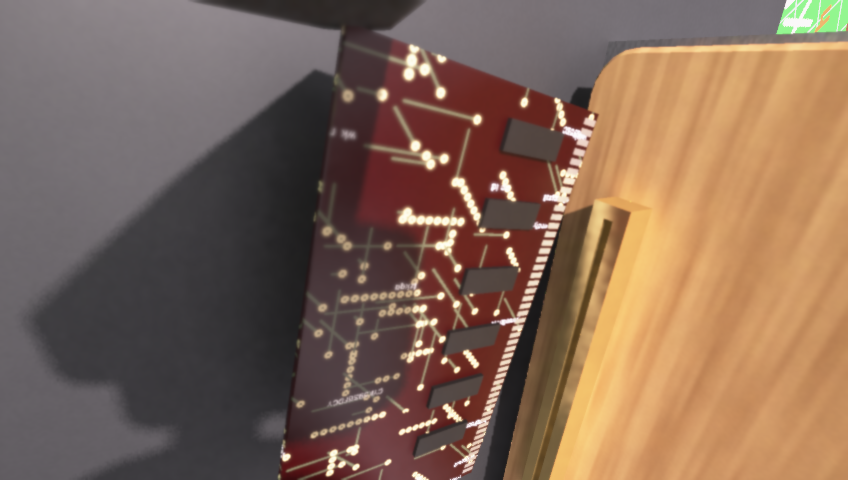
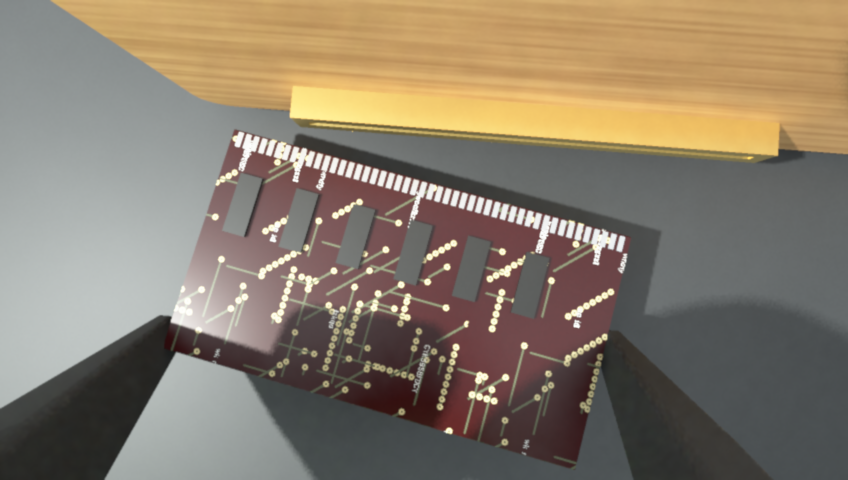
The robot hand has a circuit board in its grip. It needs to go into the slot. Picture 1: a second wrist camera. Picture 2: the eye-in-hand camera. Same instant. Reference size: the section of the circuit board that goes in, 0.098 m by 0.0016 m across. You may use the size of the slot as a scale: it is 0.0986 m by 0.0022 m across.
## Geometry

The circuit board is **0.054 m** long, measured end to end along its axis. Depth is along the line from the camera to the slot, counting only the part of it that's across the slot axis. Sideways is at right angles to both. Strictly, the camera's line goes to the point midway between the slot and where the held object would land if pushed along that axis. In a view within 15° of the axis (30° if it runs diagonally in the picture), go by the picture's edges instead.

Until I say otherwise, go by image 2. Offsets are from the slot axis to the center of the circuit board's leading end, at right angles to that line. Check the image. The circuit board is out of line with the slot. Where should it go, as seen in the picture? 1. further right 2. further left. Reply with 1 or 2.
1
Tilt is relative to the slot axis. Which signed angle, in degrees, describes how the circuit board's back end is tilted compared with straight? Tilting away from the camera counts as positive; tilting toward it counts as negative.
-4°
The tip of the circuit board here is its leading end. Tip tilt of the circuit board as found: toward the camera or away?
As found, the tip is tilted 4° away from the camera.
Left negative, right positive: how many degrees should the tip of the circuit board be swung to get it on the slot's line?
-10°
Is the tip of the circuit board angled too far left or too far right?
Too far right
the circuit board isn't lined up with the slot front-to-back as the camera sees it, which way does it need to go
forward, toward the camera
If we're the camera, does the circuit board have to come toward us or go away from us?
toward us
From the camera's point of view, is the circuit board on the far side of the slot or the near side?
The far side
